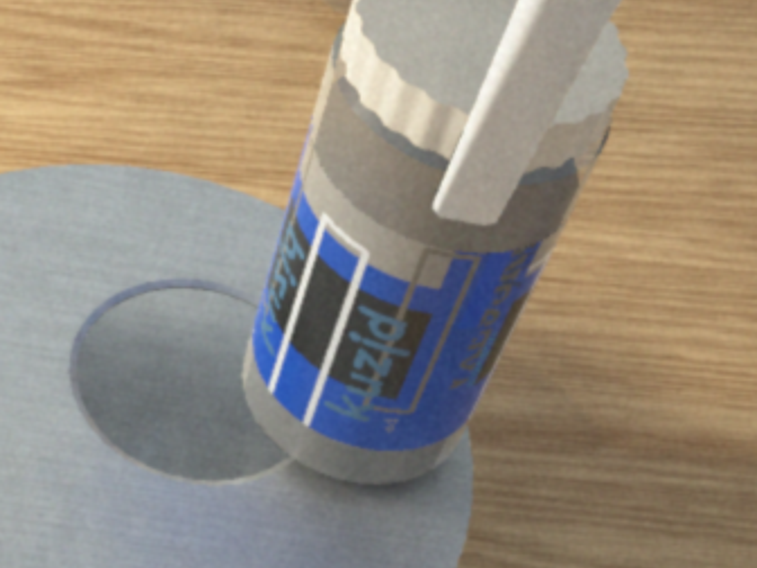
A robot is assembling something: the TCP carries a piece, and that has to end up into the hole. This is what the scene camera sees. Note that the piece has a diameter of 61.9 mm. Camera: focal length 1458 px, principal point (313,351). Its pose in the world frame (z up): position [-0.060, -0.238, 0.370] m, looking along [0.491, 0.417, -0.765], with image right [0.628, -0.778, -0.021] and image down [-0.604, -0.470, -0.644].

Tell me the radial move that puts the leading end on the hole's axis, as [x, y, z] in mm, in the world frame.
[-25.5, 31.1, 10.5]

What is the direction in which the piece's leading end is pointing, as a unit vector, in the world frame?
[-0.15, 0.18, -0.97]

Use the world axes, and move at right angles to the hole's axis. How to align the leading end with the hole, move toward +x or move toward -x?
-x

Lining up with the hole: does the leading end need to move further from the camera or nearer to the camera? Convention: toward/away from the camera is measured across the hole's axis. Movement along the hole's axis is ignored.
nearer

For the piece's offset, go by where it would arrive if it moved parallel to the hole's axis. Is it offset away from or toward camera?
Away

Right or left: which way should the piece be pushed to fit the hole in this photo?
It should be pushed to the left.

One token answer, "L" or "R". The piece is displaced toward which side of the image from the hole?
R

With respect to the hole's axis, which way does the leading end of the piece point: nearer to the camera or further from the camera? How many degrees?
0°

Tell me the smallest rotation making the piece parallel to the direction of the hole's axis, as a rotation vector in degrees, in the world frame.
[1, 0, 0]

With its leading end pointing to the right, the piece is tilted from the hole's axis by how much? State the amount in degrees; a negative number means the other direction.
1

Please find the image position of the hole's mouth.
(200,376)

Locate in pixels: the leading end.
(354,392)

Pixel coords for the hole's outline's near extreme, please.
(162,469)

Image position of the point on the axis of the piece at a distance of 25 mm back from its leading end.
(377,333)

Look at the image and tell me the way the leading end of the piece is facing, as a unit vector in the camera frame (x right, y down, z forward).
[-0.21, 0.63, 0.75]

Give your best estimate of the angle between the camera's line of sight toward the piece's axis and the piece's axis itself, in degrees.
41

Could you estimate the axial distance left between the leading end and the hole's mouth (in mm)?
2.5

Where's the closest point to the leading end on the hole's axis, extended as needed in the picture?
(201,370)
